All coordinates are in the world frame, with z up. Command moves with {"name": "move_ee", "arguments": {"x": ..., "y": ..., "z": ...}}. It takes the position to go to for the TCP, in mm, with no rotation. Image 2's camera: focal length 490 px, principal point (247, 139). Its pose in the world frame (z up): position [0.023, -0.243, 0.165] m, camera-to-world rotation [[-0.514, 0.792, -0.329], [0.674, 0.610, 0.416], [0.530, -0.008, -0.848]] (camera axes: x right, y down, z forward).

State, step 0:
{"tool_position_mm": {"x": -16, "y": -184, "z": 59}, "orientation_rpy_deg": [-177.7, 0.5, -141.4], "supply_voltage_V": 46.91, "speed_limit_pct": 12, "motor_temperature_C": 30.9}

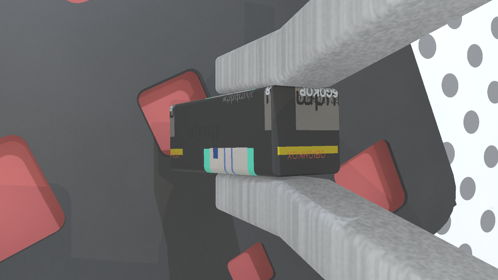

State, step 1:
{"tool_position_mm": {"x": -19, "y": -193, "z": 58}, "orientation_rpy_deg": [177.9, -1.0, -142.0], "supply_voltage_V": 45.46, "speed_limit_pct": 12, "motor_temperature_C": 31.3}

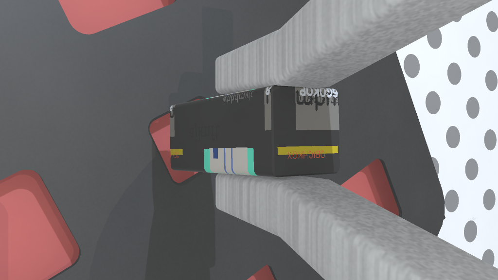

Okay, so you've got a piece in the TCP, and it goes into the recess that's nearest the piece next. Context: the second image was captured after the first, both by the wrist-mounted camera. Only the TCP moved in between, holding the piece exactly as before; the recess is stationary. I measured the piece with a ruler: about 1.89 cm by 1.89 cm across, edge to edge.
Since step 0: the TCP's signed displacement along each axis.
{"x": -3, "y": -9, "z": -1}

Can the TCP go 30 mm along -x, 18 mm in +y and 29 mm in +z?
{"name": "move_ee", "arguments": {"x": -49, "y": -175, "z": 87}}
